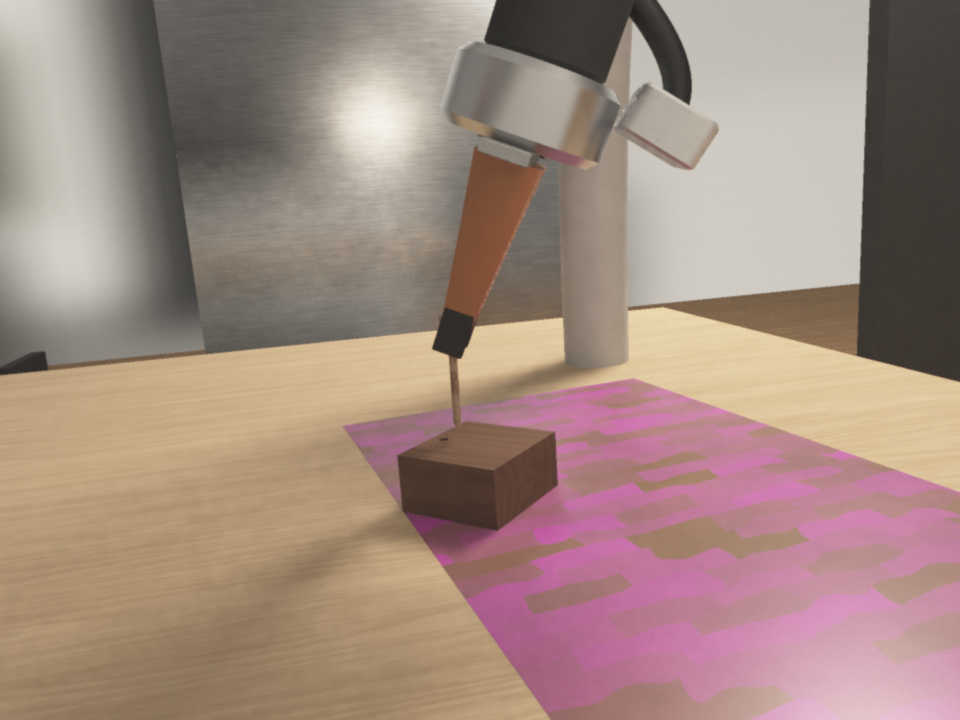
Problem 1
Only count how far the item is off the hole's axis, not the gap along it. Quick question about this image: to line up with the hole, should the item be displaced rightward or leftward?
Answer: It should be displaced leftward.
